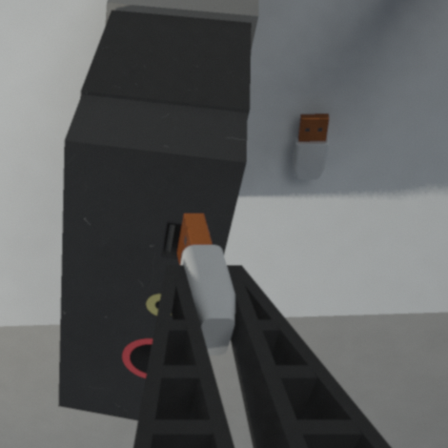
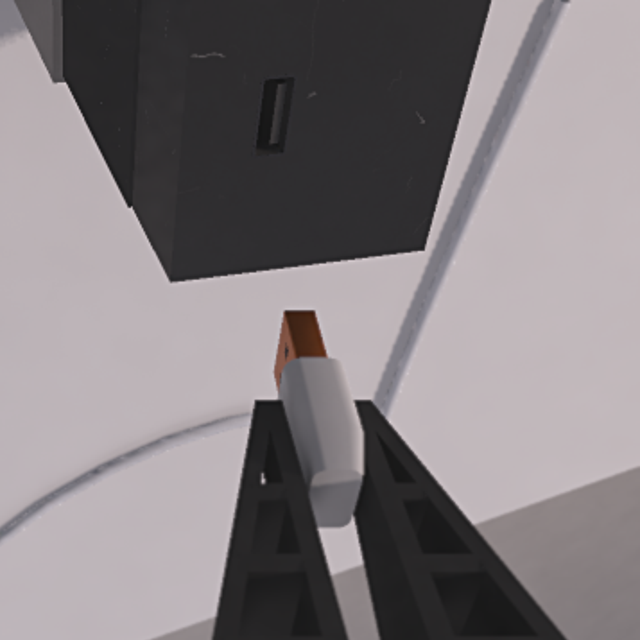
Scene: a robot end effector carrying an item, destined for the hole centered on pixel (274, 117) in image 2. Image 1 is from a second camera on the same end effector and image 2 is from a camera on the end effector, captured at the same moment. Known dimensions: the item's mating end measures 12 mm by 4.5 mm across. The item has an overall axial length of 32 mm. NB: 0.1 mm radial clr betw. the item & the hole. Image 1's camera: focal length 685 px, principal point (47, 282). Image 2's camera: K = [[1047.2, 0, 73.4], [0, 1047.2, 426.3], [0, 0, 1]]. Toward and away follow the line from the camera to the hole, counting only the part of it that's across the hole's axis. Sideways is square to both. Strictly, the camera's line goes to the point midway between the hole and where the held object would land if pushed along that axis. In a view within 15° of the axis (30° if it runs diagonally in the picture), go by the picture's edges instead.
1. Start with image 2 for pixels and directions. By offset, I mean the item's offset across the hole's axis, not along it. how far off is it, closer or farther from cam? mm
farther, 17 mm
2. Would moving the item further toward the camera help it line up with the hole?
Yes
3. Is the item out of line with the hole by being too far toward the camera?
No
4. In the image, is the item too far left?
Yes
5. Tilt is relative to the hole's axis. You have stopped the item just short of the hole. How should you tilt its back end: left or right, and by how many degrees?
Right, 10.5°
